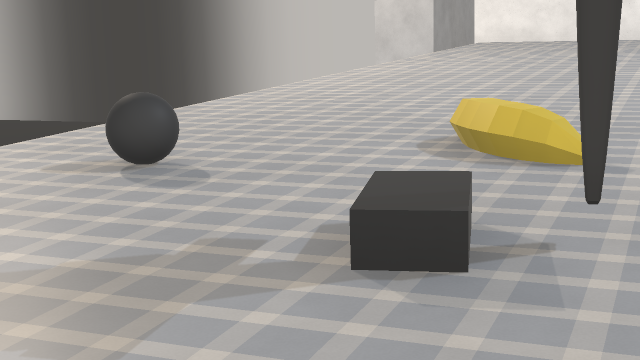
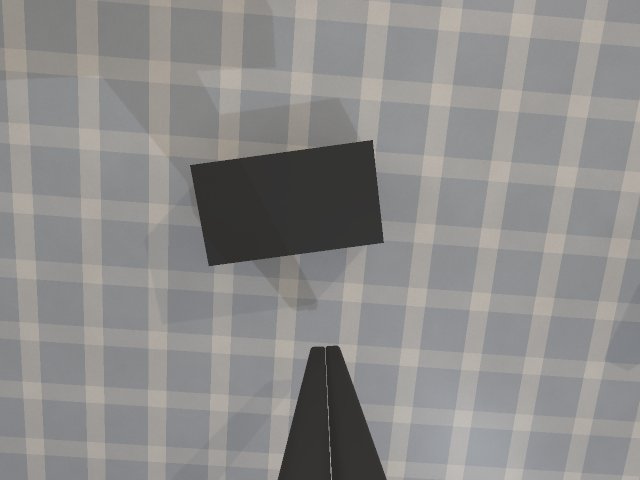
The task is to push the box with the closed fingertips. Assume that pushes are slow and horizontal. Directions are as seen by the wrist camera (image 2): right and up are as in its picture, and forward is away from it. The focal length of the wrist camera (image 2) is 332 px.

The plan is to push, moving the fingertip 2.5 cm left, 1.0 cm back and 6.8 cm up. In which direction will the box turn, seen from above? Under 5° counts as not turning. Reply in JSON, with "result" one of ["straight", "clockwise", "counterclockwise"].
{"result": "clockwise"}
